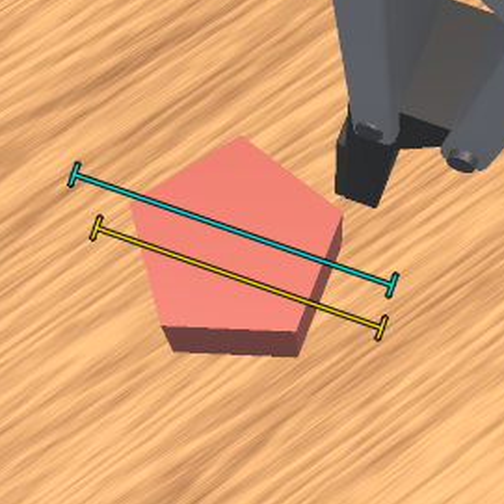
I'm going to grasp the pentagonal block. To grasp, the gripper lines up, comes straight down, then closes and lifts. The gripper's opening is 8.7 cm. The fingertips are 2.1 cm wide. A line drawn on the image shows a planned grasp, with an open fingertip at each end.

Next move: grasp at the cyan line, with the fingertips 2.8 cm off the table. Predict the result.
The fingers miss it, and close on air.
